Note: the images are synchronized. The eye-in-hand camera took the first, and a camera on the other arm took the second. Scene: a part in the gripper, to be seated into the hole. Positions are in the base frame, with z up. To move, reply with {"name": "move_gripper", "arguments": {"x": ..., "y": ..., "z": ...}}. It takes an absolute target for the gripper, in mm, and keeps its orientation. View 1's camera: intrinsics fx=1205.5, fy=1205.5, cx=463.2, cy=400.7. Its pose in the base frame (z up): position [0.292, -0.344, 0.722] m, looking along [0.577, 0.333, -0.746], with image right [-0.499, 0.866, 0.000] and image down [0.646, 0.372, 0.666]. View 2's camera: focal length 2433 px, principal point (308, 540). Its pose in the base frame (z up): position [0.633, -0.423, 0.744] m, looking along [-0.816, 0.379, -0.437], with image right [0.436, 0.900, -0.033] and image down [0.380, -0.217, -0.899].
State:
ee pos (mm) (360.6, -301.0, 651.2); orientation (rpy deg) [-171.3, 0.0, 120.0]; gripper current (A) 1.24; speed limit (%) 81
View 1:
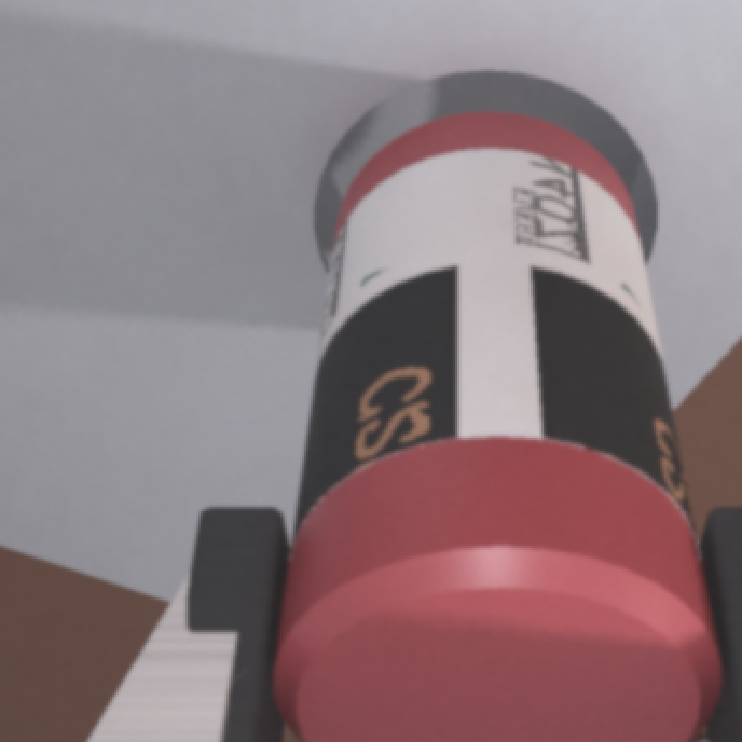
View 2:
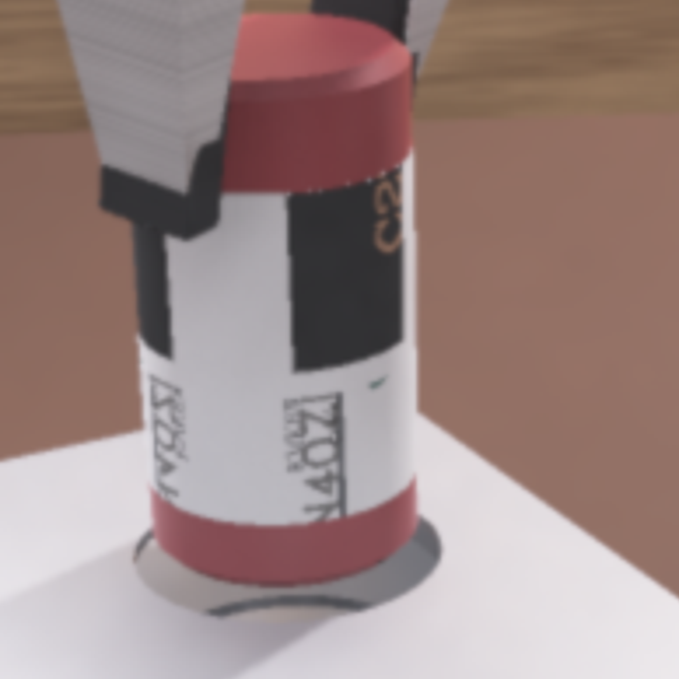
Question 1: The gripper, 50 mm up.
{"name": "move_gripper", "arguments": {"x": 360.6, "y": -301.0, "z": 701.2}}
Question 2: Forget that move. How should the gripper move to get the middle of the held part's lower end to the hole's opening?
{"name": "move_gripper", "arguments": {"x": 360.9, "y": -300.8, "z": 648.9}}
